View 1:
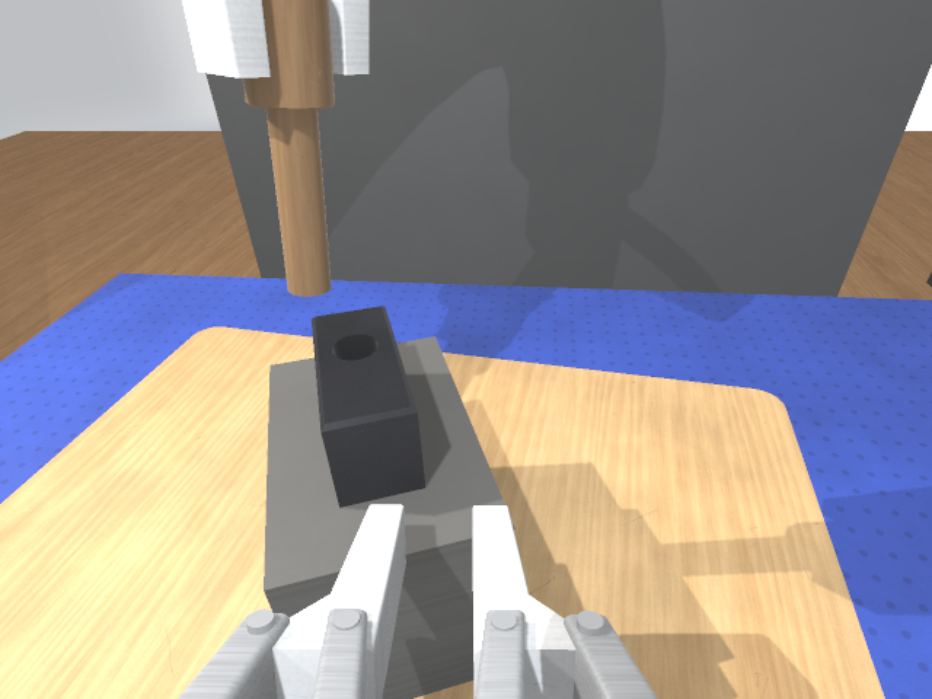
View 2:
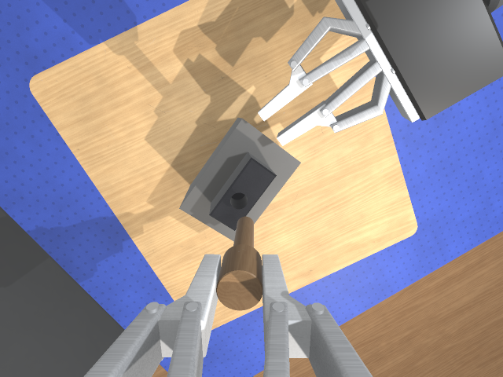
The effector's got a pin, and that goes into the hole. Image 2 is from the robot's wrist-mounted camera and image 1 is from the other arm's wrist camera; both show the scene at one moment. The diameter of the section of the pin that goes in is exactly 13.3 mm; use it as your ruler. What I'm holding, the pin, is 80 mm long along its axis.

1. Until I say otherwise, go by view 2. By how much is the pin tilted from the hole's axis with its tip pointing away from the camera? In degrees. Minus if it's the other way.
+1
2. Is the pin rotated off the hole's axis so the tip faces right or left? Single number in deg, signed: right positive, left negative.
+7
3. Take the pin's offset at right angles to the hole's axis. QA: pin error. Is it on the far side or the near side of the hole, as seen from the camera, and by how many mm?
Far side, 13 mm
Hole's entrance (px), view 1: [355, 346]
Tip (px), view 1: [309, 287]
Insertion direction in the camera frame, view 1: [0.03, 0.82, 0.58]
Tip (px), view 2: [245, 224]
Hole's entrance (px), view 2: [239, 201]
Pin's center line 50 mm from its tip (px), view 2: [242, 258]
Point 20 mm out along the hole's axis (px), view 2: [240, 209]
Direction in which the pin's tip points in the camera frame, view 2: [0.01, -0.25, 0.97]
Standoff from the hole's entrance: 20 mm
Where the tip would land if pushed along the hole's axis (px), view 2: [243, 214]
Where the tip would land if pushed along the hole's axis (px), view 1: [321, 339]
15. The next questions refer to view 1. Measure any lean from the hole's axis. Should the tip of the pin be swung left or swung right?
It should be swung right.
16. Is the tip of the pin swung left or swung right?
It's swung left.
